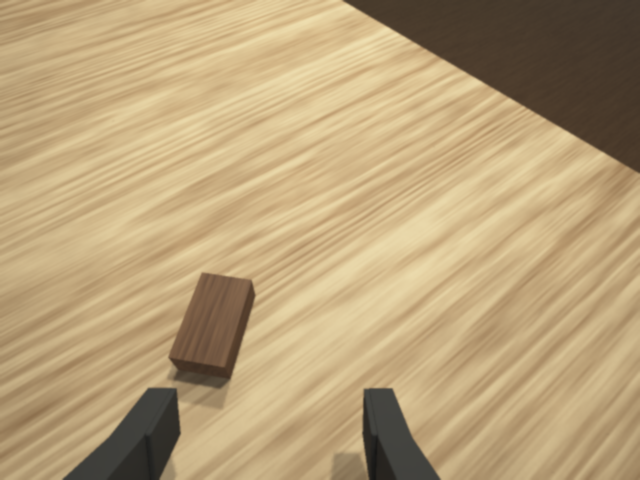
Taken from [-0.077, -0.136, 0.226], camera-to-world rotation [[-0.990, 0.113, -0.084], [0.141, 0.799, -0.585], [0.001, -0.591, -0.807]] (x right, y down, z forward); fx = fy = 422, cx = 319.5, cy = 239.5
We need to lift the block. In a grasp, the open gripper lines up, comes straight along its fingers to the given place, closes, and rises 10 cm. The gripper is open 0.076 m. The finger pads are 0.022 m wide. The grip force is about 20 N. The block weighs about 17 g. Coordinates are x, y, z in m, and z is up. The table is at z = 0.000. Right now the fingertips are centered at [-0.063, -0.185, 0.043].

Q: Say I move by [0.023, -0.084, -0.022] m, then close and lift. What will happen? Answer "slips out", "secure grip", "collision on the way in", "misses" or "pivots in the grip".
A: secure grip
